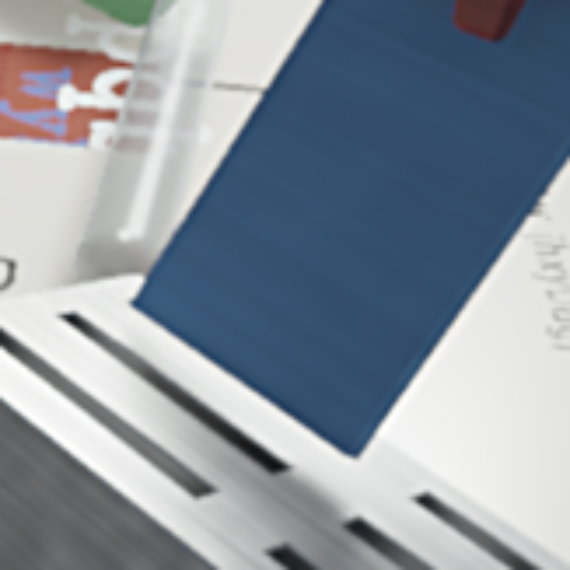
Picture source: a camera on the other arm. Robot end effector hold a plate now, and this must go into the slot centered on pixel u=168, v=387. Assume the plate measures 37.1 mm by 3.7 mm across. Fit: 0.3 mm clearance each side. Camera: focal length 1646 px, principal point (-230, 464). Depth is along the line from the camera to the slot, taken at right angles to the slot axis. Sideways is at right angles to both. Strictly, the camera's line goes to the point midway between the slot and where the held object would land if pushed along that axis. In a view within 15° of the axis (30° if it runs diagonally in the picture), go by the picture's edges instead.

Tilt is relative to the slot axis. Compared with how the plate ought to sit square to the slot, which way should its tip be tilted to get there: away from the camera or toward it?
Away from the camera
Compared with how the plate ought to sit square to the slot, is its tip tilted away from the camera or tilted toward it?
Toward it
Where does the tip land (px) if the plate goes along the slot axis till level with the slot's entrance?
(225, 405)
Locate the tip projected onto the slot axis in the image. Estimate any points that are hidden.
(179, 361)
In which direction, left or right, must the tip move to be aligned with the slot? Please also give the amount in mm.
left, 7.4 mm
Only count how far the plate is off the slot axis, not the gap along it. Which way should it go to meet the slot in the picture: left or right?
Left
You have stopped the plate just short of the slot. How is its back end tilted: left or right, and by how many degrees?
Right, 9.6°
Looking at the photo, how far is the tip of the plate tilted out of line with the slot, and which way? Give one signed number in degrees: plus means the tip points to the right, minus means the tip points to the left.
-9.6°
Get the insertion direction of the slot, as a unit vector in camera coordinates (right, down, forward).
[-0.22, 0.81, 0.54]
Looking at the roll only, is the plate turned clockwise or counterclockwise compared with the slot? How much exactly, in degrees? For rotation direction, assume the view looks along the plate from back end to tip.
clockwise, 3.3 degrees
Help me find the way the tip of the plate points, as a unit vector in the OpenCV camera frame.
[-0.48, 0.83, 0.29]
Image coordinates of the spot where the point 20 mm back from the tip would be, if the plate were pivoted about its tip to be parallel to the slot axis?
(300, 239)
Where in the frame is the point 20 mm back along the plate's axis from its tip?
(328, 242)
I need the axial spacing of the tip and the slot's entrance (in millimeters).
3.8 mm
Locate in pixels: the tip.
(236, 380)
